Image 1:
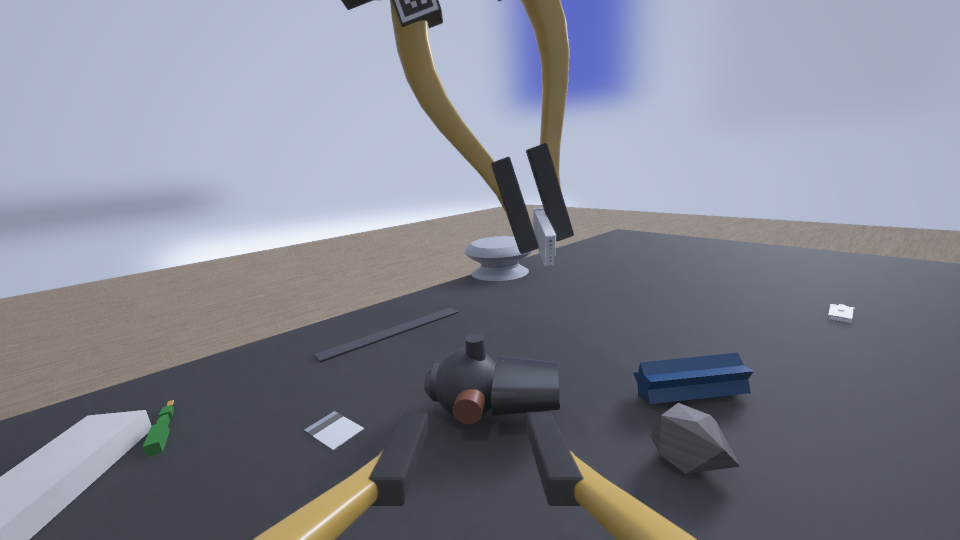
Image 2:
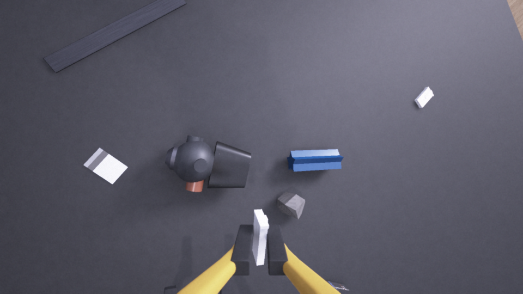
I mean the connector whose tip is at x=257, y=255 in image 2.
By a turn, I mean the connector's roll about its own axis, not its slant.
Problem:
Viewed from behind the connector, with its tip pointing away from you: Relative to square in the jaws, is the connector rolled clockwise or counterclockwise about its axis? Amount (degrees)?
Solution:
15° counterclockwise
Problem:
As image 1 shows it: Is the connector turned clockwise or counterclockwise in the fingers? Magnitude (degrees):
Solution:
15° clockwise
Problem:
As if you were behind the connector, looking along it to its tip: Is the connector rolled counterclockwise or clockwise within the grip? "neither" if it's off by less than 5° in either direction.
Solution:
counterclockwise
